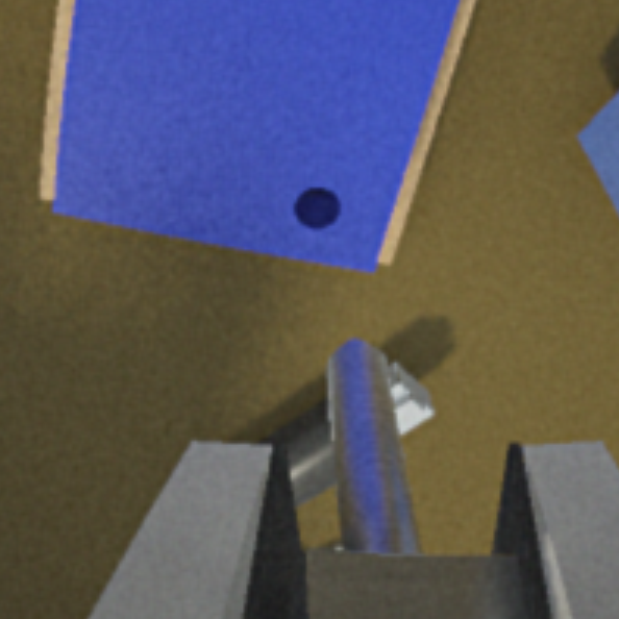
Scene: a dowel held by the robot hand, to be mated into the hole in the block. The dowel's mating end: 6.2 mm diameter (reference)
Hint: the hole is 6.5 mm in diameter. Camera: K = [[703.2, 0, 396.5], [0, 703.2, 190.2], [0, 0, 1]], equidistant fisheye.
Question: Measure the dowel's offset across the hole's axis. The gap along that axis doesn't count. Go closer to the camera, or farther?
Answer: Closer.
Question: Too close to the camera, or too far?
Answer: Too far.
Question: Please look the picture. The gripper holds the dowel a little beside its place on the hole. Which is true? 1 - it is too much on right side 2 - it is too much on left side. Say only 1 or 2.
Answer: 1
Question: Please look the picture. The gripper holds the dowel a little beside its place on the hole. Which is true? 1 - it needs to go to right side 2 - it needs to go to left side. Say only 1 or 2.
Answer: 2
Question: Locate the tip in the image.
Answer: (354, 345)
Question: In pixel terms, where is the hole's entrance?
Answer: (317, 208)
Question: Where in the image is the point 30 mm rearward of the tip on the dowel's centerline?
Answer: (386, 582)
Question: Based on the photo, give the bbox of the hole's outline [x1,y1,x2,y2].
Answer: [294, 187, 341, 229]
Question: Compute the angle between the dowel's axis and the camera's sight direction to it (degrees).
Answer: 38°
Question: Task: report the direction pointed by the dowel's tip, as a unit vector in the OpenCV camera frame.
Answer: [-0.13, -0.42, 0.90]
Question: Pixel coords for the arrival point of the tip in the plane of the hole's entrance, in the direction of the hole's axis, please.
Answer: (337, 228)
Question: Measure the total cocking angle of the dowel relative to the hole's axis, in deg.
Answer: 1°
